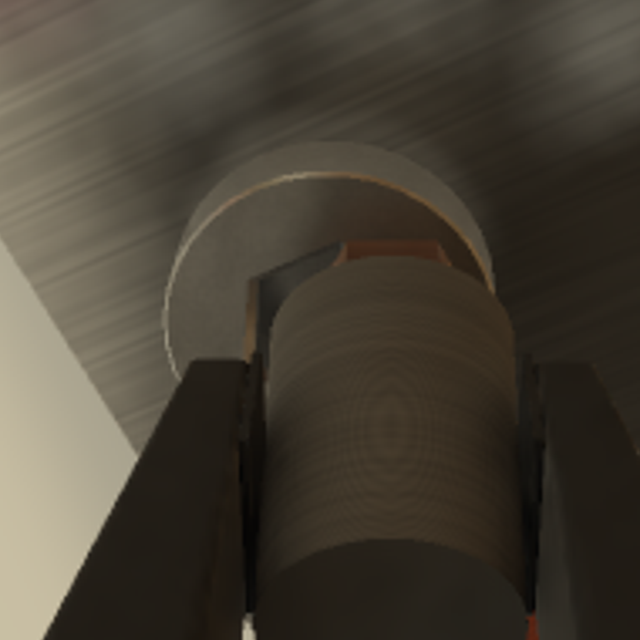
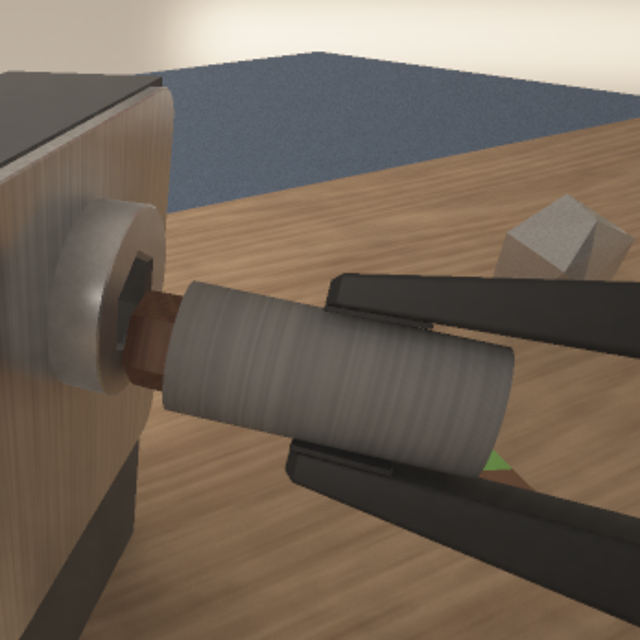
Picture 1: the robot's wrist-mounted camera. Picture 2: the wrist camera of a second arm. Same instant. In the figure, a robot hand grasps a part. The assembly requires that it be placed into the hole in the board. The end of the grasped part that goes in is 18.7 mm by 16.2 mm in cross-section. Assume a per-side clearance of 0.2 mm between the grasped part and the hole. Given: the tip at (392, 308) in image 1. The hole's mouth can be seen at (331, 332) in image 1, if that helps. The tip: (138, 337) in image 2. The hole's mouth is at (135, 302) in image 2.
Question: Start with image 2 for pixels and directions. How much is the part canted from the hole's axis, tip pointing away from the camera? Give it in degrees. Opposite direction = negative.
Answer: 0

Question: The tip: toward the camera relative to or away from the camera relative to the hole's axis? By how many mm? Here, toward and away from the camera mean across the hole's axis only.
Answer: 3.9 mm away
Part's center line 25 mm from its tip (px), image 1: (391, 422)
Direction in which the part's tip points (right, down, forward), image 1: [0.00, -0.53, 0.85]
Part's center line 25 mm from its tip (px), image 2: (272, 366)
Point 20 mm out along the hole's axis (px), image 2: (244, 324)
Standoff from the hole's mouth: 0.8 mm
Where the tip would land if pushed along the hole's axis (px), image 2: (134, 336)
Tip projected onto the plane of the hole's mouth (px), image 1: (392, 304)

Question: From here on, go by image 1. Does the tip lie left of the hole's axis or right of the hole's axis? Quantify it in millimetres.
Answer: 6.5 mm right

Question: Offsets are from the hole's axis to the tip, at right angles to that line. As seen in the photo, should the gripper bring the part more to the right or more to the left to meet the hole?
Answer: It should bring it more to the left.
